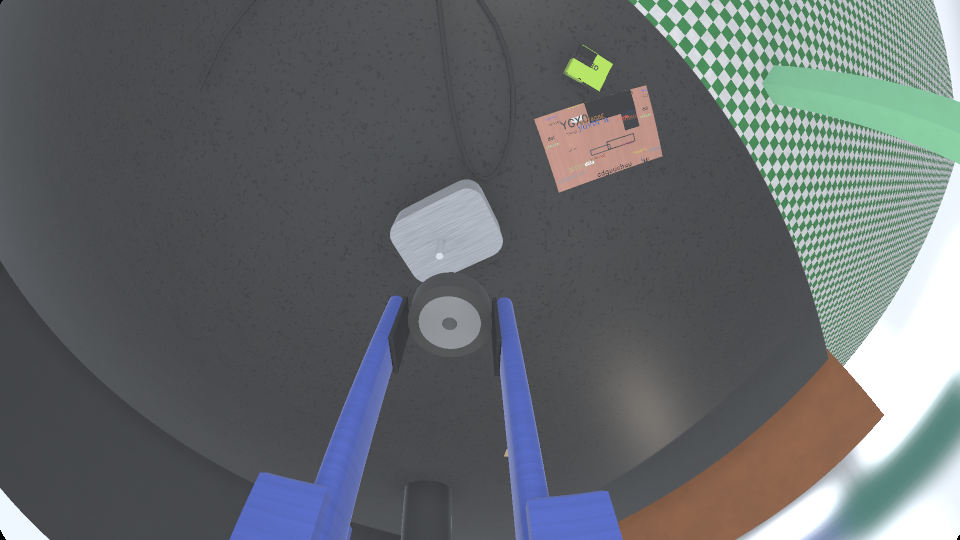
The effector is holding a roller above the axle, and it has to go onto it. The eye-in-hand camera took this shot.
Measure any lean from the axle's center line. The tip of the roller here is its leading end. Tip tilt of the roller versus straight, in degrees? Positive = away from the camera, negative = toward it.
+5.1°
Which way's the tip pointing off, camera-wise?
Away from the camera.
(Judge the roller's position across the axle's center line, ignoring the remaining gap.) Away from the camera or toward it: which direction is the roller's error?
Toward the camera.
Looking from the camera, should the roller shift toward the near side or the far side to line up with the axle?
Far side
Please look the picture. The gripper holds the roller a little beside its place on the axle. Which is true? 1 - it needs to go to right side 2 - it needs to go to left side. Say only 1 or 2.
2
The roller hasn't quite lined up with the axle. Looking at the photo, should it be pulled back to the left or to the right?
It should be pulled back to the left.
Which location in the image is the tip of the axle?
[439, 256]
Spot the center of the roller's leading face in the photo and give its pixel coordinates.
[451, 307]
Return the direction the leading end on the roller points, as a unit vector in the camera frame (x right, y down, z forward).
[-0.02, -0.39, 0.92]
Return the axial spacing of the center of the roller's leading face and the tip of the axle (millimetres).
53.1 mm
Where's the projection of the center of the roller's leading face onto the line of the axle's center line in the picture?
[433, 309]
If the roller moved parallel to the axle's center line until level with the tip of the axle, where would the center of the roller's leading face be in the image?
[453, 254]
